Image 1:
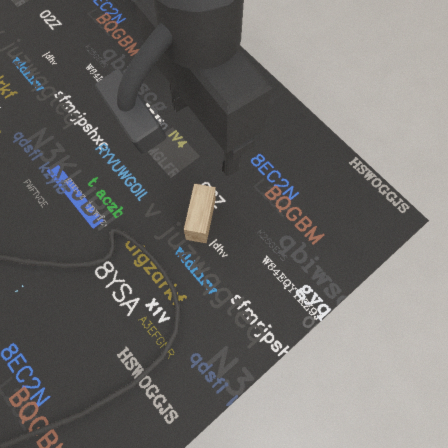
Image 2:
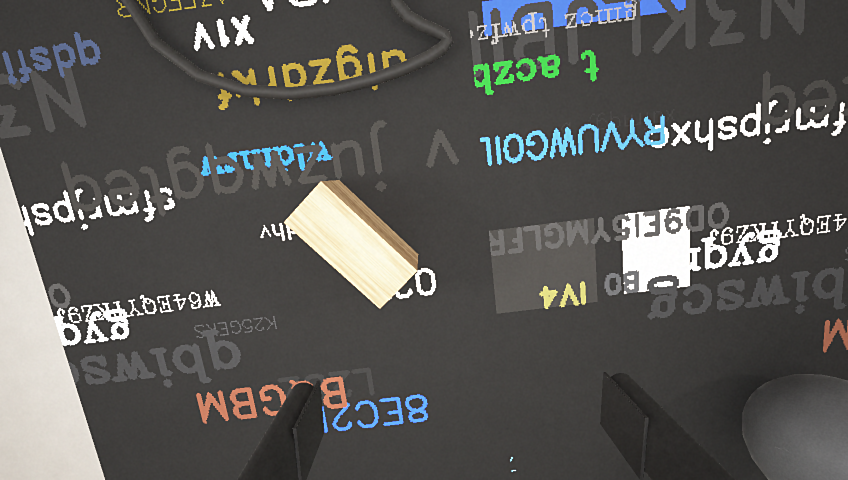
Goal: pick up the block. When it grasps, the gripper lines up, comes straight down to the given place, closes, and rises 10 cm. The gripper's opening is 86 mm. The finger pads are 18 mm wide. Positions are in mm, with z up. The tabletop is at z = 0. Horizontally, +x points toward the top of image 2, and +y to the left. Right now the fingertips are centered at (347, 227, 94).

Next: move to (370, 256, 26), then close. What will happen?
It's held firmly, and lifts cleanly.

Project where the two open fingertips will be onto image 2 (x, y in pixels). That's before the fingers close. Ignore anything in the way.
(297, 275) and (477, 269)

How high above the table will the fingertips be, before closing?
26 mm

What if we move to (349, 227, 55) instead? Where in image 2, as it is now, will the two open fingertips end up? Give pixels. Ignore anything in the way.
(347, 343) and (557, 336)

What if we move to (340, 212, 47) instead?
(386, 355) and (584, 350)
